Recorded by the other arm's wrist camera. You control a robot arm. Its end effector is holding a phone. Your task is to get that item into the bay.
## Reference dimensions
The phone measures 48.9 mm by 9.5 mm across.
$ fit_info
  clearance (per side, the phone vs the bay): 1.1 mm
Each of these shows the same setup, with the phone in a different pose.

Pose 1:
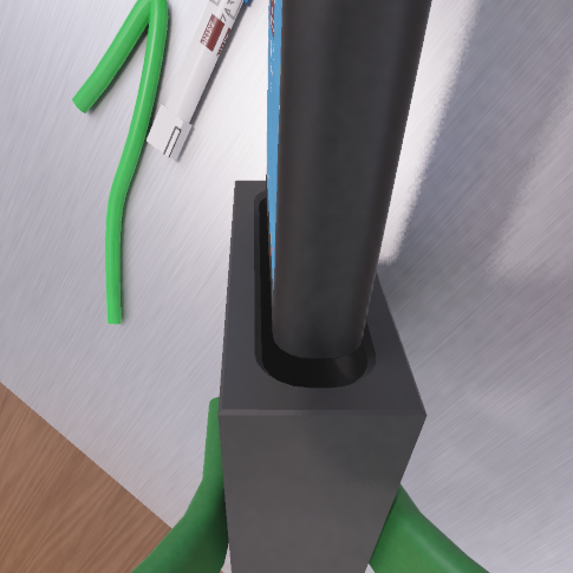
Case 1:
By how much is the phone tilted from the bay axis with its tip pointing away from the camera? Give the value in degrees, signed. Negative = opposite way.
0
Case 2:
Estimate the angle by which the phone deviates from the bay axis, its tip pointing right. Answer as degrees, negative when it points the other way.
0
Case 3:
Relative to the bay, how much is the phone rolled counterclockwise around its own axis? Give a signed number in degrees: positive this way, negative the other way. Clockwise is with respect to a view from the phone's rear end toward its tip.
0
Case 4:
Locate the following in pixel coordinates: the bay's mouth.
[302, 260]

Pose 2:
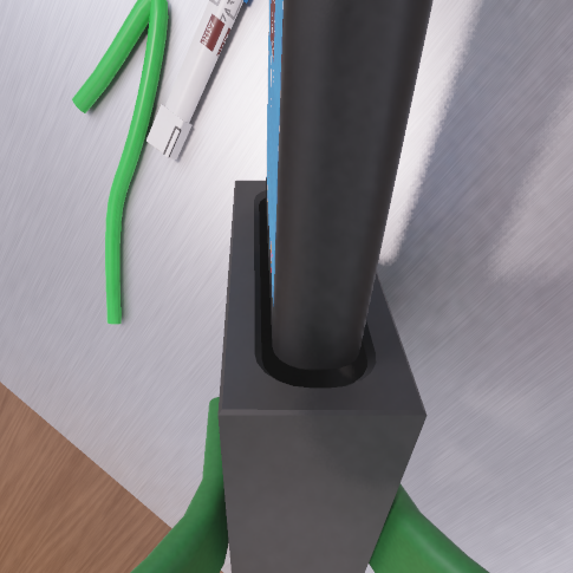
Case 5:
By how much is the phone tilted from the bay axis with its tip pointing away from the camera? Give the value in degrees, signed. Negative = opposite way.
0
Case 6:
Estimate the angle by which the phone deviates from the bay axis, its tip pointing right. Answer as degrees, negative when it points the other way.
0
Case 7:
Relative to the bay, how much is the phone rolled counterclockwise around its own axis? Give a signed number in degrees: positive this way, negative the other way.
0
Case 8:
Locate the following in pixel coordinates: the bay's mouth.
[302, 260]

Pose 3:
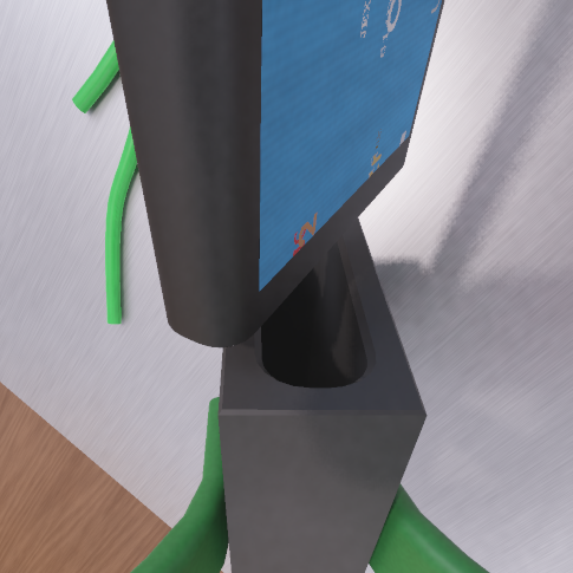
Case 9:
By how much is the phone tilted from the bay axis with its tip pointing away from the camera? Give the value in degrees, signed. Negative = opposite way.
6
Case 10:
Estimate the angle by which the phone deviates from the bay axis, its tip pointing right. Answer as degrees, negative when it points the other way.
-1
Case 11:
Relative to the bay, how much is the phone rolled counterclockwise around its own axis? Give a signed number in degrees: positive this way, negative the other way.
-31
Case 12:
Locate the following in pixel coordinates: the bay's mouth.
[302, 260]

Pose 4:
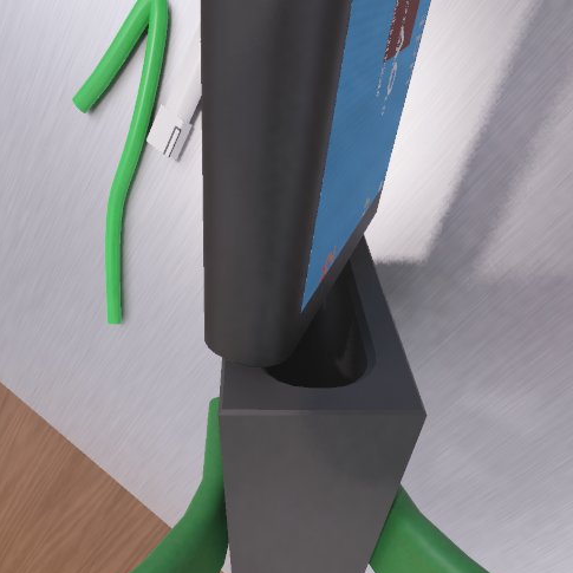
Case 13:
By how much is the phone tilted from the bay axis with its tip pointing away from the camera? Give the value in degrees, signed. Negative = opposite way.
-1
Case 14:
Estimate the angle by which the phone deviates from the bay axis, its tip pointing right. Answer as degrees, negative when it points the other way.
-4
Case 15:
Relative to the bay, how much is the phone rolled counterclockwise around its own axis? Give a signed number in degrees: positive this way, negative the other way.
-23
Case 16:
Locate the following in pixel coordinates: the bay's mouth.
[302, 260]

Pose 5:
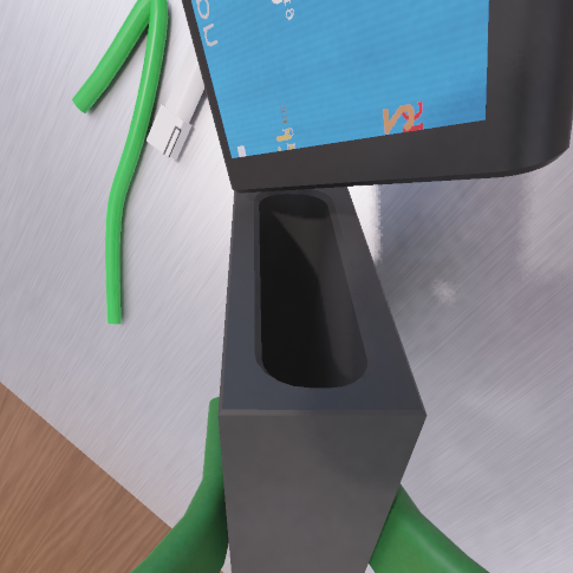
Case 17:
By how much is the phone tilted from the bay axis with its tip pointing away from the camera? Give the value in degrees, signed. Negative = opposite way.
-9
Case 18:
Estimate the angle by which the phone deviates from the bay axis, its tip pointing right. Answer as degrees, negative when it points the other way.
17
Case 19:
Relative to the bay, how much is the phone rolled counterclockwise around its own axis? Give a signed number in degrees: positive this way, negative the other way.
41
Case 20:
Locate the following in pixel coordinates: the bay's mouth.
[302, 260]

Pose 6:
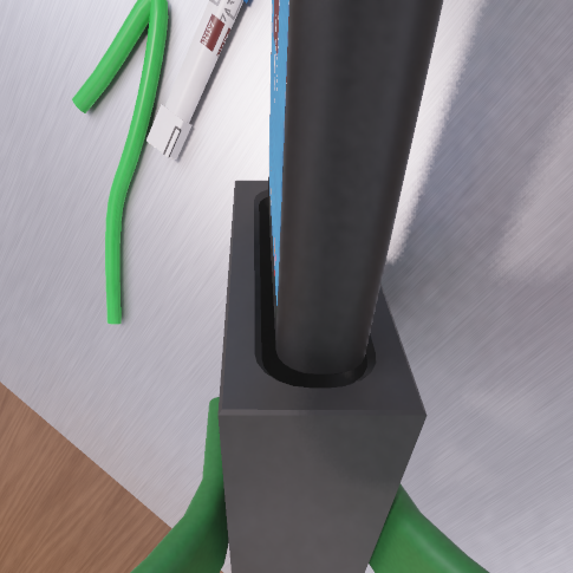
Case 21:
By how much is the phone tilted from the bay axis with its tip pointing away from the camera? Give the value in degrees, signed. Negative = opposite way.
0
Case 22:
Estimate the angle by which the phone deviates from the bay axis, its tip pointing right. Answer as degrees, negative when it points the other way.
0
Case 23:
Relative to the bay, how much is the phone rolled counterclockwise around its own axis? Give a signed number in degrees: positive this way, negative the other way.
0
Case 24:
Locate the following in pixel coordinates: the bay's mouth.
[302, 260]

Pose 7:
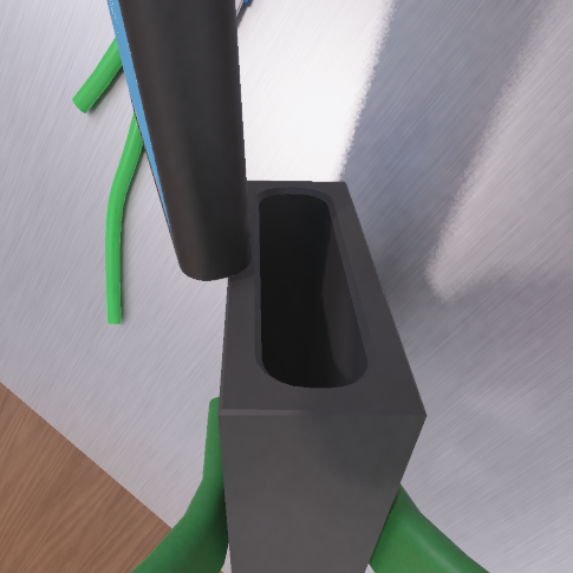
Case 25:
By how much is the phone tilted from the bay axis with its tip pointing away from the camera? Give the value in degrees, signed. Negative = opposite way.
11
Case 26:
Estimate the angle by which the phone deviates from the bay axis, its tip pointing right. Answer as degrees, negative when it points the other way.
3
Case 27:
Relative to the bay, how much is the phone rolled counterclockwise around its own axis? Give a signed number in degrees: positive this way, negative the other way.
15
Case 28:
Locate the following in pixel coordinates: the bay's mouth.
[302, 260]

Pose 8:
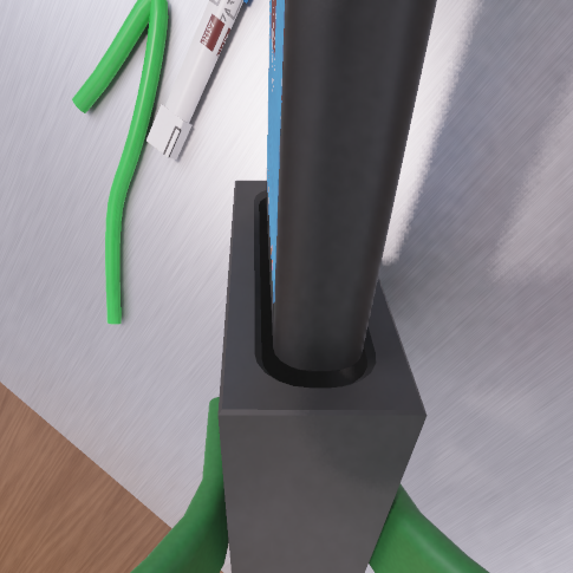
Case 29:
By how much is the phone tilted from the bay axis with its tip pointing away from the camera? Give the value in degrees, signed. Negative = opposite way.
-1
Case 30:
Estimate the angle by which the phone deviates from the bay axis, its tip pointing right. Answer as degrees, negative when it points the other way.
0
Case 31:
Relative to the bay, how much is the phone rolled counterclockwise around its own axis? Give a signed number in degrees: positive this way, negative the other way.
0
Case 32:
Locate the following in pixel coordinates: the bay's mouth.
[302, 260]
